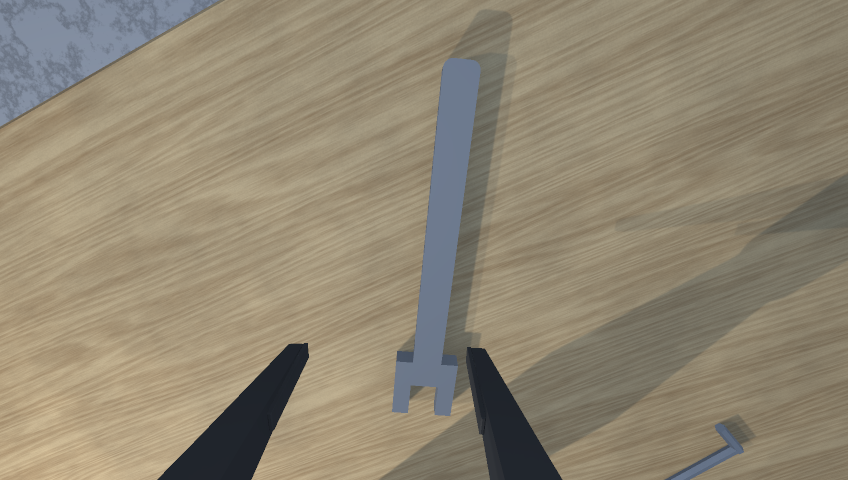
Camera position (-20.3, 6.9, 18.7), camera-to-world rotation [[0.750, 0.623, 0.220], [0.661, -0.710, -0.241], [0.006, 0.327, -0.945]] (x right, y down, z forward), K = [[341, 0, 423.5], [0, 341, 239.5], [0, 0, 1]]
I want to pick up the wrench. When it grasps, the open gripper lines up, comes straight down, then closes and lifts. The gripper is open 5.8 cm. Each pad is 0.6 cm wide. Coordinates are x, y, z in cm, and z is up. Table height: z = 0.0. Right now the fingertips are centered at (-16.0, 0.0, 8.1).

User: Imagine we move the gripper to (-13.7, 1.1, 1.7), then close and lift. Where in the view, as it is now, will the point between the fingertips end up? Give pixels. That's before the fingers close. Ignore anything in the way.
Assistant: (442, 288)

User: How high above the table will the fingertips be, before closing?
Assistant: 1.7 cm

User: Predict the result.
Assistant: The fingers miss it, and close on air.

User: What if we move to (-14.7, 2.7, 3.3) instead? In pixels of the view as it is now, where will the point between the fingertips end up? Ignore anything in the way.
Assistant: (452, 269)

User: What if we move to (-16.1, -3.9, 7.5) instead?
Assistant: (326, 401)

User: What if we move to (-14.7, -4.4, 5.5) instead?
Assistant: (354, 389)

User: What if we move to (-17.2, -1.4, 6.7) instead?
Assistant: (345, 335)

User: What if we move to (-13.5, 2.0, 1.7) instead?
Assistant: (456, 279)

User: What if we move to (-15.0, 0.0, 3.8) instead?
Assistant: (411, 307)

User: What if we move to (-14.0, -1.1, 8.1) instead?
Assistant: (409, 398)

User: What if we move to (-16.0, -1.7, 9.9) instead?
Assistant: (348, 421)
